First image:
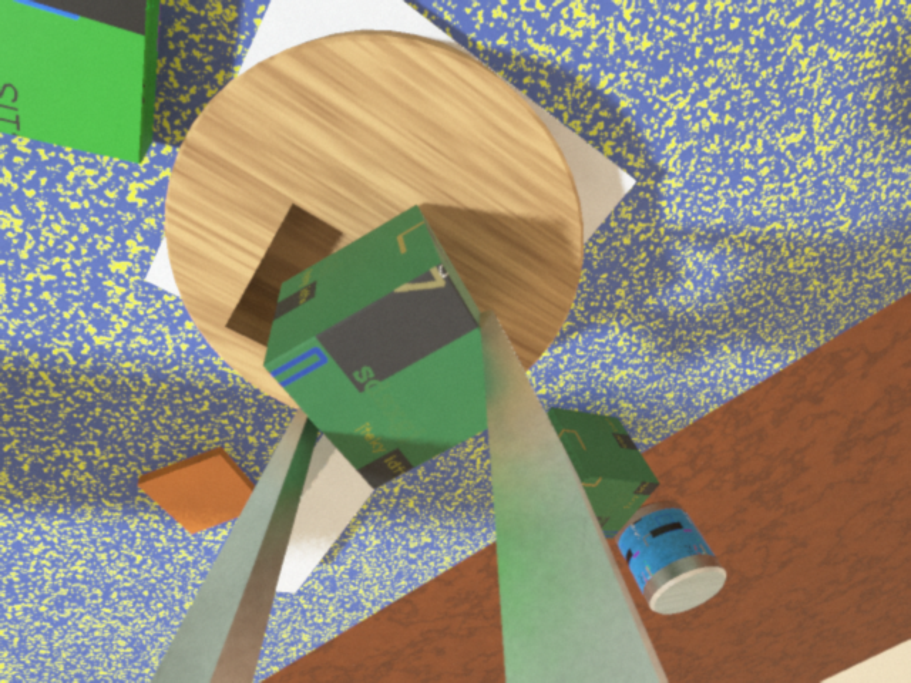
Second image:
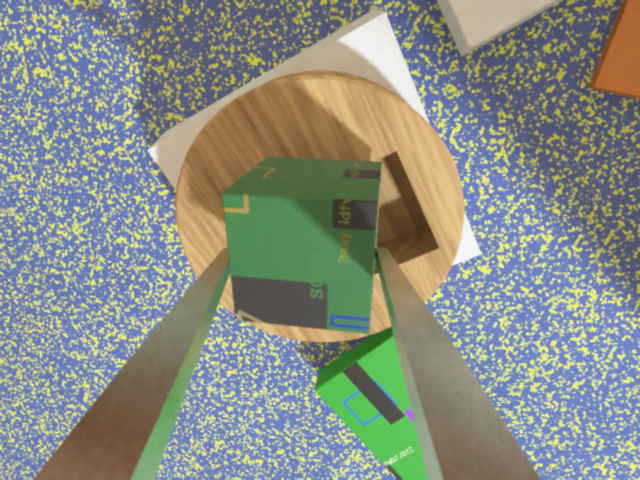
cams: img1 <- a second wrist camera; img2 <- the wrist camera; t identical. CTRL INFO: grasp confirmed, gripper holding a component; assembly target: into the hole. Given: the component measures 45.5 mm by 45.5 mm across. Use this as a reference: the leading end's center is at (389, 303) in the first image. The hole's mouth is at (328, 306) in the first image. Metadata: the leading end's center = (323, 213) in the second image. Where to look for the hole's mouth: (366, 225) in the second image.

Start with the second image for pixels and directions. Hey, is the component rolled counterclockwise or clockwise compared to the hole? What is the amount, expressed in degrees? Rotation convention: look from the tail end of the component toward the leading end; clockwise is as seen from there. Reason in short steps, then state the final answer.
Across its leading end, its midline runs from (271, 210) to (377, 216)
Matched to the hole, that would run from (278, 232) to (372, 192)
So it's rolled about 28° clockwise
Final answer: 28 degrees clockwise
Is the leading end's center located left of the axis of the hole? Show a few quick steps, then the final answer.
Leading end at (323, 213), hole at (366, 225)
Gap along the axis ≈ 4.2 mm
Pushed straight in, it lands at (323, 209)
Its miss has a component of 42.5 px left
Scale that way ≈ 2.34 px/mm
Offset = 42.5 / 2.34 = 18.2 mm
Final answer: Yes
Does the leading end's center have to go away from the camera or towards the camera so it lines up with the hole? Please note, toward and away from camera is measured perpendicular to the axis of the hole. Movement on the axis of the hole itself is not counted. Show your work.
The second image: leading end at (323, 213), hole at (366, 225)
The first image: leading end at (389, 303), hole at (328, 306)
Let g be the gap along the axis, d the offset away from the second image's camera, and s the offset to the right in the second image
s ≈ -18.1 mm
In the second image it looks -7.6 mm out along the axis: 0.41 g + 0.9 d + 0.12 s = -7.6
In the first image it looks -6.0 mm out along the axis: 0.48 g - 0.55 d + 0.68 s = -6.0
Solving: g = 4.1 mm, d = -7.9 mm
Final answer: Away
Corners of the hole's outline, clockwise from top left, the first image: (292, 202), (433, 285), (357, 391), (224, 326)
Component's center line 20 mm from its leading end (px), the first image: (395, 334)
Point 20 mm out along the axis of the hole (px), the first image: (318, 338)
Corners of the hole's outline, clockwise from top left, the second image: (290, 202), (396, 150), (439, 248), (341, 288)
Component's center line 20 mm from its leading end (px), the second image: (314, 232)
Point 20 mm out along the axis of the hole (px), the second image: (369, 246)
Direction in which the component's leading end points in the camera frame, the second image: [0.16, -0.41, 0.90]
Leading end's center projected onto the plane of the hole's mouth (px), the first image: (390, 297)
